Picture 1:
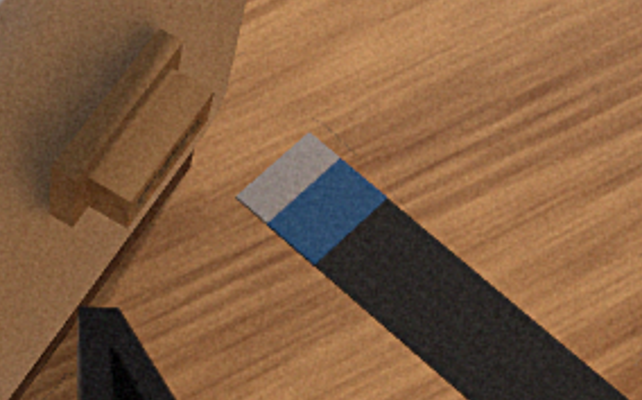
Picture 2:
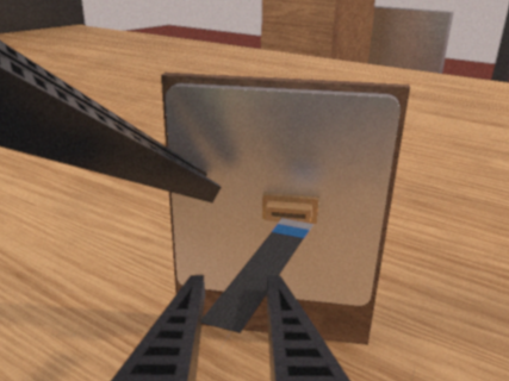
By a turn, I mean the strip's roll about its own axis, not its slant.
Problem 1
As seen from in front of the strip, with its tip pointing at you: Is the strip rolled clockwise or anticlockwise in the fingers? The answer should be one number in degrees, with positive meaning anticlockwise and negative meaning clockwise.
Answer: 0
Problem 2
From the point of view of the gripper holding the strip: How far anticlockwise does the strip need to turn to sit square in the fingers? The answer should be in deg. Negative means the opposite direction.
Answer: 0
